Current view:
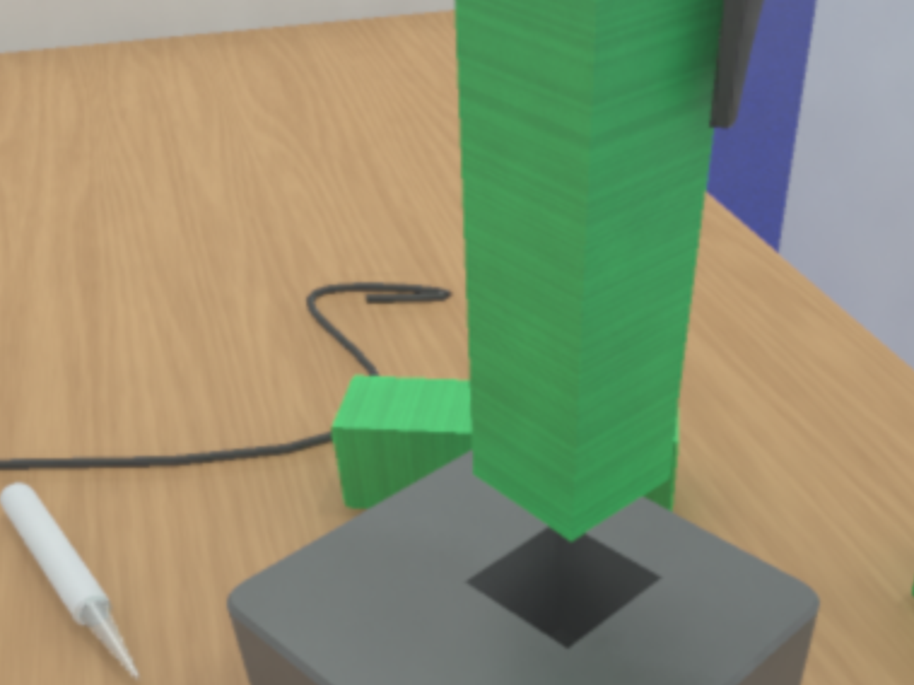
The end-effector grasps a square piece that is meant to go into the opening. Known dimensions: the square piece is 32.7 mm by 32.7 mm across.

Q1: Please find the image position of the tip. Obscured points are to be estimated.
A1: (570, 480)
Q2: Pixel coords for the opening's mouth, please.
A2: (563, 579)
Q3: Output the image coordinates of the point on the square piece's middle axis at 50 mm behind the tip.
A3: (579, 283)
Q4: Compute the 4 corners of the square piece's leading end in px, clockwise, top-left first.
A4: (480, 478), (570, 427), (661, 482), (571, 540)
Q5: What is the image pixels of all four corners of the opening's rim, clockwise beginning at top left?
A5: (464, 581), (560, 518), (662, 577), (567, 649)
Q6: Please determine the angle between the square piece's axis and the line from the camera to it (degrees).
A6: 52.2°
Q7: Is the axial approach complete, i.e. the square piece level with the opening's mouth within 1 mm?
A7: no
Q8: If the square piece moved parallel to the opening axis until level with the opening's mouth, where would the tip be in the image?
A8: (569, 575)
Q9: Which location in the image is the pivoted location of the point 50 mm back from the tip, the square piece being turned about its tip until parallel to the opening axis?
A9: (573, 279)
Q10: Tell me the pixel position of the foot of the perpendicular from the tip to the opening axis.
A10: (564, 484)
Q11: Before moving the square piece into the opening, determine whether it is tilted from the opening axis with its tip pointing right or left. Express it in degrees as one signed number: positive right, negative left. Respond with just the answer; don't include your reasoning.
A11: -1.4
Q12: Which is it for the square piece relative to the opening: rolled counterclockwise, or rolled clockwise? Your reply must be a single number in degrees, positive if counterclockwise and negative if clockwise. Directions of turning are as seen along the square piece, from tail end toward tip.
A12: -2.3
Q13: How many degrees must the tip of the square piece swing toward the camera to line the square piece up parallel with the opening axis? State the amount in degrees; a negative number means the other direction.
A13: 2.2
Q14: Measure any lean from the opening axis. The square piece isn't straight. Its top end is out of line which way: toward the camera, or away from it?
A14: toward
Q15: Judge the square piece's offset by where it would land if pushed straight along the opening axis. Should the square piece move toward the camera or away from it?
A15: toward
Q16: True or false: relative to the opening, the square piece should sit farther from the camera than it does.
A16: False
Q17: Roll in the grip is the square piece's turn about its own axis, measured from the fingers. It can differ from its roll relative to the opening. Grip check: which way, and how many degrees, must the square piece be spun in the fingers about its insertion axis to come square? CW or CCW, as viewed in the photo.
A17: CCW 24.5°
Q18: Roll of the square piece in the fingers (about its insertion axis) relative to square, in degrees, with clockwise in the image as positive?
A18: 24.5°
